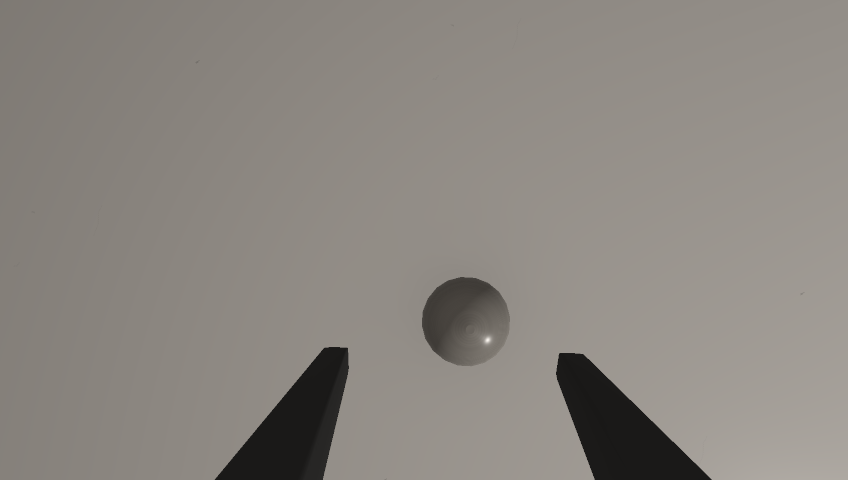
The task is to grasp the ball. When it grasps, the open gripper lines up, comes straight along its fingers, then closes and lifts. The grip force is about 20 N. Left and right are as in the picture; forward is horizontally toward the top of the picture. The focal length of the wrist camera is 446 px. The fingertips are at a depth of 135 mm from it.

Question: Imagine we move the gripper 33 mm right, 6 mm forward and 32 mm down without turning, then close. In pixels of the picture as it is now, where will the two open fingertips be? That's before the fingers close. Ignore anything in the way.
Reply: (451, 318) and (620, 322)

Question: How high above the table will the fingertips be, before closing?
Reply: 22 mm

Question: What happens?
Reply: A finger hits the ball on the way in.
